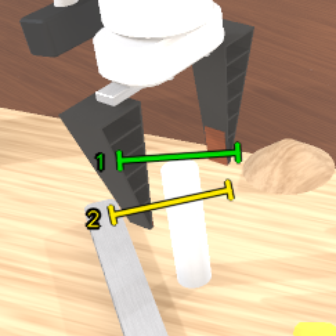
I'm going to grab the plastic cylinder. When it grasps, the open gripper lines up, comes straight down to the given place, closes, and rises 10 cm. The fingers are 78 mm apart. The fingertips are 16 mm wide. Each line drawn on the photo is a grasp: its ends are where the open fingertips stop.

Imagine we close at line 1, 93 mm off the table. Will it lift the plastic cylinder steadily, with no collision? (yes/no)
no
